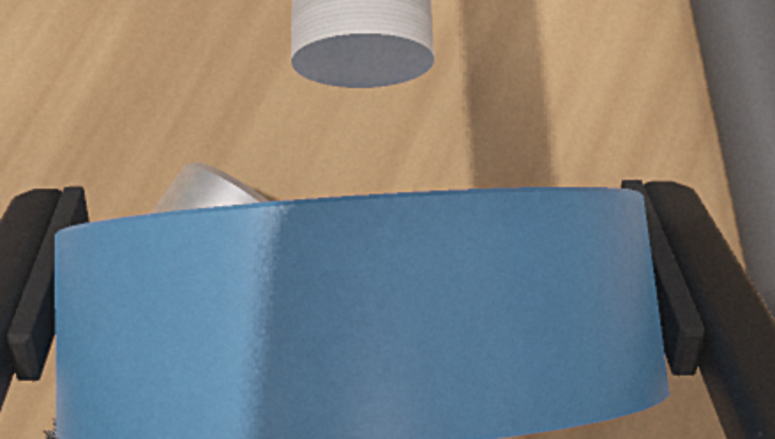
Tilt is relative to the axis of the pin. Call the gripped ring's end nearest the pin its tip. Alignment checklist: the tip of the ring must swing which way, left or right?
right

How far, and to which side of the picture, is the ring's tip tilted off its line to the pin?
3° to the left

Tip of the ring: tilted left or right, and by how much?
Left by 3°

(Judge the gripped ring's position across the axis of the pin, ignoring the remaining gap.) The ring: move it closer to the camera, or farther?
Closer

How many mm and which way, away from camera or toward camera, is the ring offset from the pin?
3.3 mm away from the camera.

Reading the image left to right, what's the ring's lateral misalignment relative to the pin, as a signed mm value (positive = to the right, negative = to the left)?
-1.3 mm

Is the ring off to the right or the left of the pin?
It's off to the left.

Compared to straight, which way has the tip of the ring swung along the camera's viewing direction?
Toward the camera

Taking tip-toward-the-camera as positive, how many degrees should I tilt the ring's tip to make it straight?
-11 degrees

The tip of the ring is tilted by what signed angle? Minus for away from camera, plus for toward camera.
+11°
